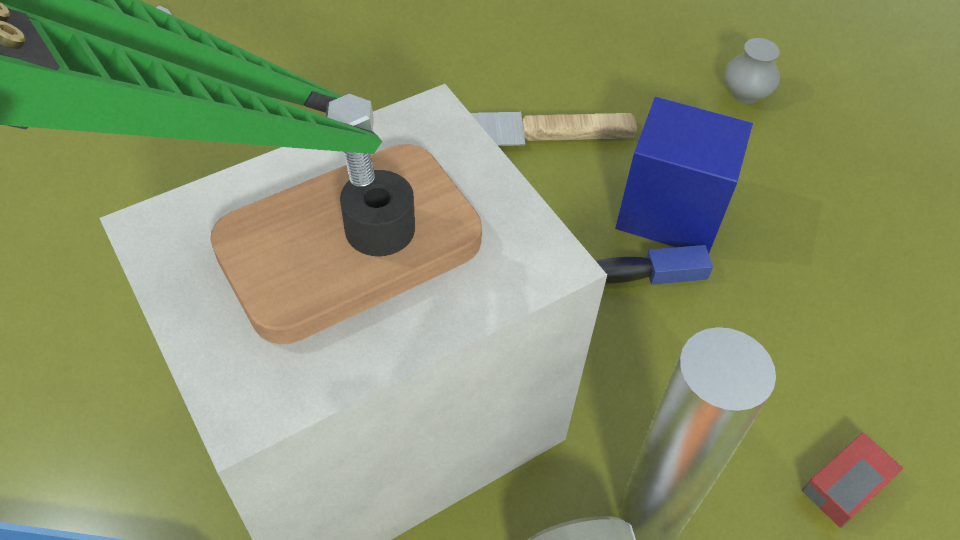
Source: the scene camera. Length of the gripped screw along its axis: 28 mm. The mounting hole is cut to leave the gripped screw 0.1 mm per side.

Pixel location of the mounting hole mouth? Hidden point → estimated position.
[376, 196]
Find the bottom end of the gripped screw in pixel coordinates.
[362, 177]
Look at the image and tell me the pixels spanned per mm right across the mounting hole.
3.3
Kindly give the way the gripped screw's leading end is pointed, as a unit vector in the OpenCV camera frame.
[0.04, 0.60, 0.80]
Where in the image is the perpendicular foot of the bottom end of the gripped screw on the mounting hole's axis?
[376, 187]
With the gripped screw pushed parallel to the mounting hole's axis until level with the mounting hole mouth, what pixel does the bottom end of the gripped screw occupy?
[363, 186]
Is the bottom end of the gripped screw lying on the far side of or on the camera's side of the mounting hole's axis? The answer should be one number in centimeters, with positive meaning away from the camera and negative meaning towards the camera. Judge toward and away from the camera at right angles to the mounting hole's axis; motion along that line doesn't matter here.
0.43
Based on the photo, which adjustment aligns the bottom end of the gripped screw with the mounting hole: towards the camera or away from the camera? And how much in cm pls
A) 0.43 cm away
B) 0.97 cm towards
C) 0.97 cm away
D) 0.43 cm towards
D
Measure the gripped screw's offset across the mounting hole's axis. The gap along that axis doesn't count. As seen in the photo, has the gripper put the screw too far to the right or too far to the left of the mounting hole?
It has put it too far to the left.
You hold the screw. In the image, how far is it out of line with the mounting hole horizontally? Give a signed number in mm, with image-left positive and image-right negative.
+3.9 mm
